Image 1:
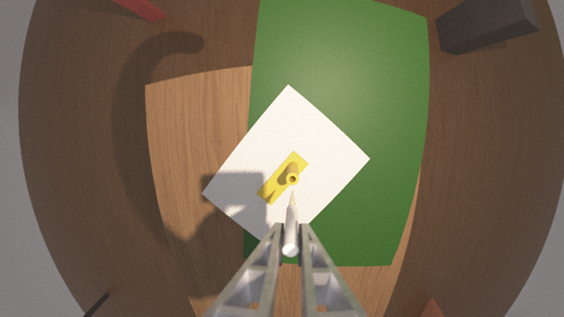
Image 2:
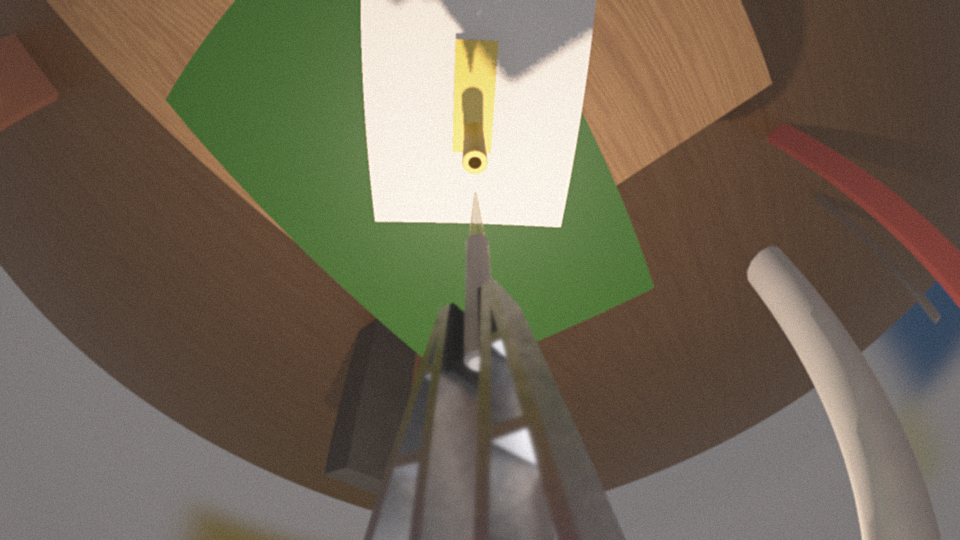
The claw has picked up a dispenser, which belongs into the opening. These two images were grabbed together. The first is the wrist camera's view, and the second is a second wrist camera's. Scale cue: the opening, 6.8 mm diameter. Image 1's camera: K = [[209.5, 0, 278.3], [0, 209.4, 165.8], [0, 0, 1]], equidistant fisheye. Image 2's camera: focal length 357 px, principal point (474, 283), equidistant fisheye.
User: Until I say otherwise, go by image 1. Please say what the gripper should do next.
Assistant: It's lined up and straight, so guide it straight in.
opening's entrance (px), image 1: (292, 179)
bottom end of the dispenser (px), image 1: (292, 190)
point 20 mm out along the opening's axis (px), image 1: (292, 185)
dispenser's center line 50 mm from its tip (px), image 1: (291, 218)
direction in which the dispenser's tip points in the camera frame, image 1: [0.07, -0.21, 0.97]
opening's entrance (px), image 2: (474, 162)
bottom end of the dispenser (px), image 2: (475, 193)
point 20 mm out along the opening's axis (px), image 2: (475, 178)
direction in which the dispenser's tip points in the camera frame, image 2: [-0.01, -0.64, 0.77]
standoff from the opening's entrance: 34.6 mm
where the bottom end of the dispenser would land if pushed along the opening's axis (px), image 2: (474, 163)
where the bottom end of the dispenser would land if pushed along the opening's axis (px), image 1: (292, 179)
